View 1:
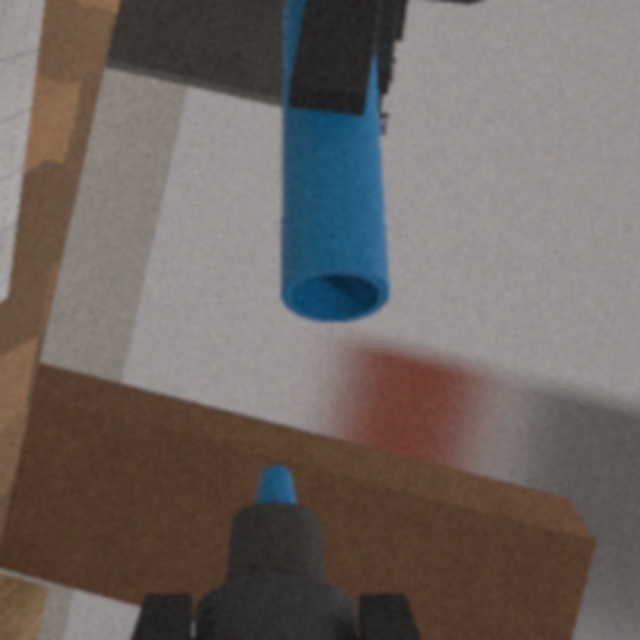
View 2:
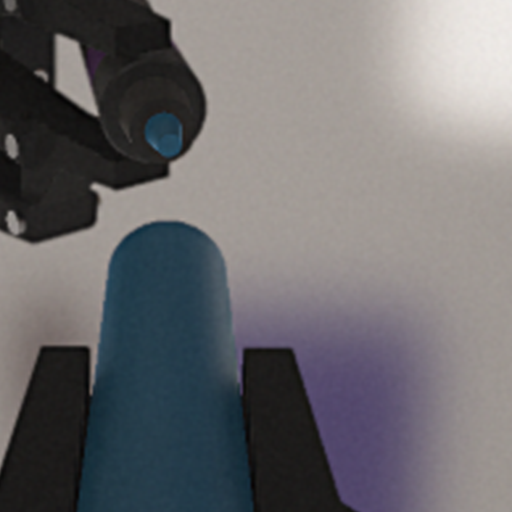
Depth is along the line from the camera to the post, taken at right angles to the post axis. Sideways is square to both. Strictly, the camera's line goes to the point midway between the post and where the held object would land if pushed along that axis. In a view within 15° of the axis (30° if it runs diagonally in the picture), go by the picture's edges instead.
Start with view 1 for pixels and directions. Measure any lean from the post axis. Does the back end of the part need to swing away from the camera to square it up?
Yes
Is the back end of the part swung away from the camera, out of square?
No
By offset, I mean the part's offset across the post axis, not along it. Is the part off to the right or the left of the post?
It's off to the right.
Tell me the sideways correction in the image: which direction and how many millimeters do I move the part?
Left, 8.4 mm
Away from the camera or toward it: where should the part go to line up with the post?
Away from it
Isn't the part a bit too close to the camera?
Yes
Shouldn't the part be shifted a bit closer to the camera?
No
